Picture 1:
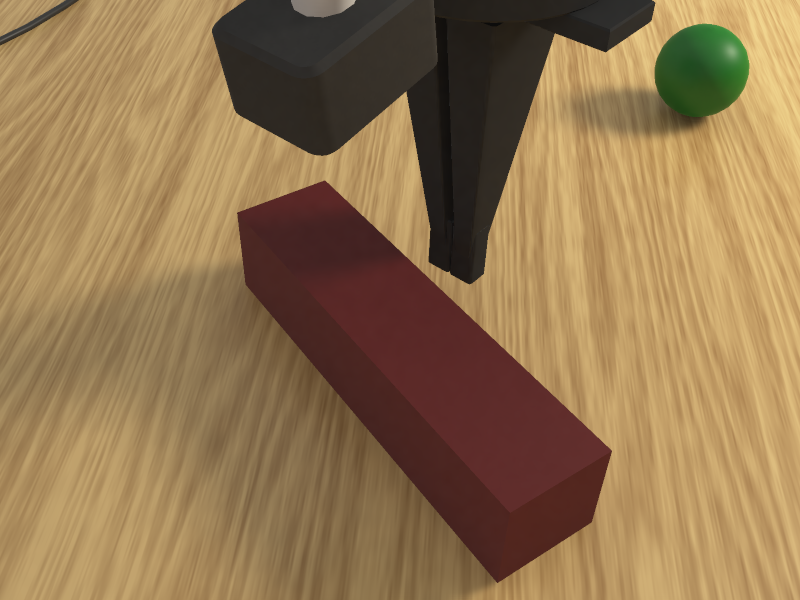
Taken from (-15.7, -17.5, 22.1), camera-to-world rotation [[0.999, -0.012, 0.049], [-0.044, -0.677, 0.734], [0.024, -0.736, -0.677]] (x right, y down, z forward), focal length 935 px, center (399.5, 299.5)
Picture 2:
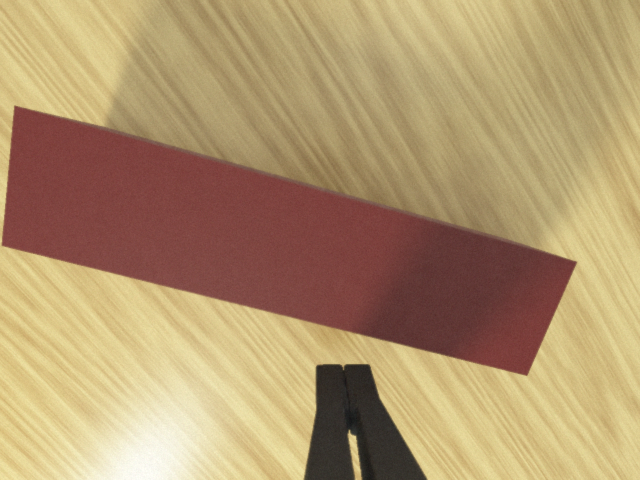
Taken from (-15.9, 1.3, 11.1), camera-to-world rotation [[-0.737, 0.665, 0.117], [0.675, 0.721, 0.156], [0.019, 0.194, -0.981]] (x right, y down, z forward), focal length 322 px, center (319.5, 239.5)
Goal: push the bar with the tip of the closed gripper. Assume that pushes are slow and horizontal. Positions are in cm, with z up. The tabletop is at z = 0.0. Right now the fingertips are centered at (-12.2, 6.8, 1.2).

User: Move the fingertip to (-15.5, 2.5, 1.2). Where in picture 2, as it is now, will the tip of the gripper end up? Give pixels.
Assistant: (330, 216)

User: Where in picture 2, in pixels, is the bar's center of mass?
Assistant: (298, 241)

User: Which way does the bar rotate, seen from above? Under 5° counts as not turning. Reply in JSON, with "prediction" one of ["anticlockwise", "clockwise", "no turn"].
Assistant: {"prediction": "anticlockwise"}

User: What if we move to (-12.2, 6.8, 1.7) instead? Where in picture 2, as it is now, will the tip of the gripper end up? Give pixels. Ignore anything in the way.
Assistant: (344, 383)

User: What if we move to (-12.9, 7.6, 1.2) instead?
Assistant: (375, 376)
